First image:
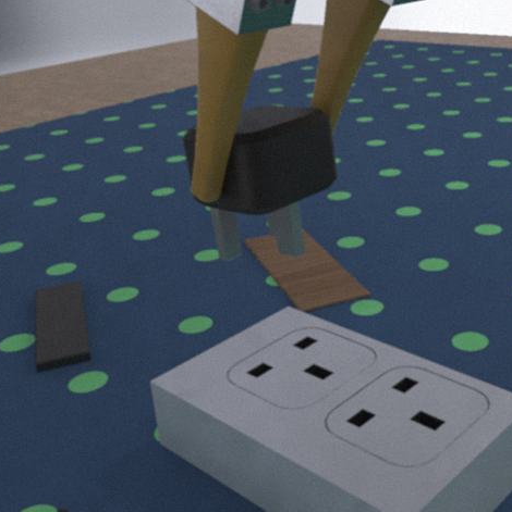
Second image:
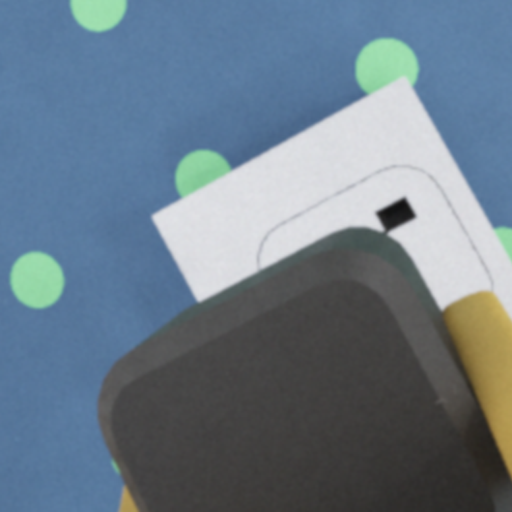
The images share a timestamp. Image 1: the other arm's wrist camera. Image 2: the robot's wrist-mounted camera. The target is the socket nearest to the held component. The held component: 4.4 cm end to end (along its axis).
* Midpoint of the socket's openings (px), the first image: (302, 364)
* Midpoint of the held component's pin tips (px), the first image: (276, 250)
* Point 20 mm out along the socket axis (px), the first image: (297, 312)
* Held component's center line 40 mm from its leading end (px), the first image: (257, 129)
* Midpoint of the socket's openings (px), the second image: (372, 276)
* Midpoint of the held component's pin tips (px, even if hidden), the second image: (336, 345)
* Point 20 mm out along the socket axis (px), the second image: (371, 302)
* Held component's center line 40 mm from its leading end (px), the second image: (298, 450)
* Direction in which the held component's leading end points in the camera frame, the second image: [0.20, 0.02, 0.98]
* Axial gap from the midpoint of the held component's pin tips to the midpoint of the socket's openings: 44.1 mm
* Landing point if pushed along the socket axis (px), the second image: (347, 277)
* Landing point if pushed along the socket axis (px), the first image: (287, 368)
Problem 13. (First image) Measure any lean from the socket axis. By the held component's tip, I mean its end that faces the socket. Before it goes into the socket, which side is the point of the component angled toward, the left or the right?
It's angled toward the right.
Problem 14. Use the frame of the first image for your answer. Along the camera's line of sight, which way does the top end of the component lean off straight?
Away from the camera
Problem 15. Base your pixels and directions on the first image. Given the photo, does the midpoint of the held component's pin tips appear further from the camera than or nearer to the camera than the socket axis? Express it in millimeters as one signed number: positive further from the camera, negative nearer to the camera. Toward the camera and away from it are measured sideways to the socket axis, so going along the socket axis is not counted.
-1.5
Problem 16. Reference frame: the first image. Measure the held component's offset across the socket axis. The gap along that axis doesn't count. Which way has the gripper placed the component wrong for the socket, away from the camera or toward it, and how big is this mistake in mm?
Toward the camera, 1.5 mm.
